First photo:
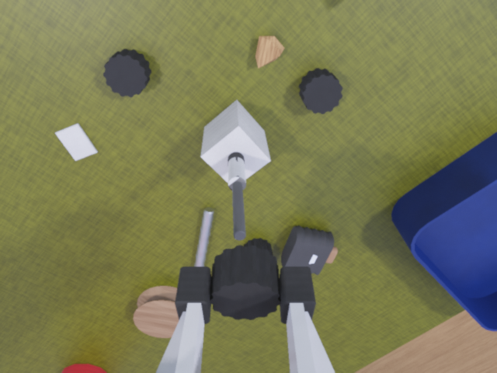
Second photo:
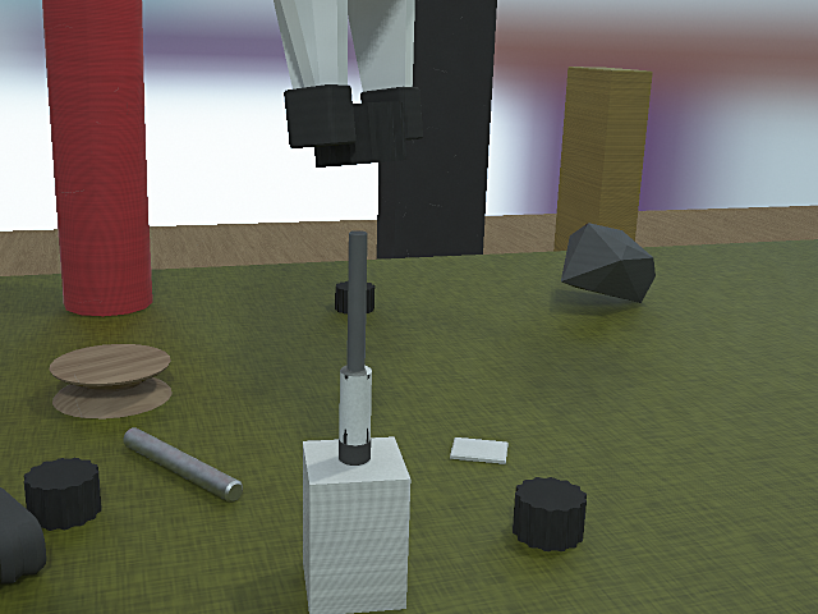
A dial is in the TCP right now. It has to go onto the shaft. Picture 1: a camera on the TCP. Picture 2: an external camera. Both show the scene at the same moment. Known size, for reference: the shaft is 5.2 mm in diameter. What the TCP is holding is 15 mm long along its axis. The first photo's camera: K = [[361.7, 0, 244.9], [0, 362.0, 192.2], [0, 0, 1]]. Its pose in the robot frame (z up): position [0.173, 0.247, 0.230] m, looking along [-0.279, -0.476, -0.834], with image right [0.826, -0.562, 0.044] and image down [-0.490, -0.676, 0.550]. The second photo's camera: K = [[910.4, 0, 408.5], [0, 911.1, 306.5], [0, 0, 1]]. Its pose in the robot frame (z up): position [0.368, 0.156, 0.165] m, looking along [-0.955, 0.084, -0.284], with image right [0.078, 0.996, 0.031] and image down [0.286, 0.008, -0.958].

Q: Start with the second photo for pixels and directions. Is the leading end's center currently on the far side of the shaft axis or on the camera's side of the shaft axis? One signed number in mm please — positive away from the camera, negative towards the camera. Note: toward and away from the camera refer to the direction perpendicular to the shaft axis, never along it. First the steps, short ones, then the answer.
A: The second photo: leading end at (361, 163), shaft at (358, 232)
The first photo: leading end at (245, 265), shaft at (239, 236)
Let g be the gap along the axis, d the offset away from the second photo's camera, and s the offset to the right in the second photo
s ≈ 0.7 mm
In the second photo it looks 18.4 mm out along the axis: 0.98 g + 0.21 d = 18.4
In the first photo it looks 1.6 mm across the axis (right is positive): -0.86 d - 0.51 s = 1.6
Solving: g = 19.3 mm, d = -2.3 mm
=> -2.3
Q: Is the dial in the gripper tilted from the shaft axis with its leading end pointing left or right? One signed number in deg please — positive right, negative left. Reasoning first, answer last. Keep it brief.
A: Leading end at (361, 163)
10 mm back along its center line: (358, 126)
If it were straight, that would be at (362, 126)
The difference has a component of 4.2 px left
At about 3.75 px/mm, that's 4.2 / 3.75 = 1.1 mm
Its tail end leans asin(1.1 / 10) = 6° that way, so its leading end points right
=> 6
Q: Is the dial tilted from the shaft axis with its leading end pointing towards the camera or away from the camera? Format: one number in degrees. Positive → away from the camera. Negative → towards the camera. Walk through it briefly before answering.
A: If it were straight, the dial would be seen about 82° from end-on
It's seen about 89° from end-on
Its tail end leans 89 - 82 = 7° away from the camera, so its leading end points towards the camera
=> -7
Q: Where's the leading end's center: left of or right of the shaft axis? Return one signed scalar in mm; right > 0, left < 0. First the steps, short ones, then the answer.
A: Leading end at (361, 163), shaft at (358, 232)
Gap along the axis ≈ 19.3 mm
Pushed straight on, it lands at (360, 234)
Its miss has a component of 2.5 px right
Scale that way ≈ 3.62 px/mm
Offset = 2.5 / 3.62 = 0.7 mm
=> 0.7
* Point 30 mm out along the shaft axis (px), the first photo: (242, 291)
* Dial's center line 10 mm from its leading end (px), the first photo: (245, 289)
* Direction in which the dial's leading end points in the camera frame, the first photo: [0.00, -0.68, 0.74]
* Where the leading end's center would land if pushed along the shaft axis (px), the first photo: (243, 232)
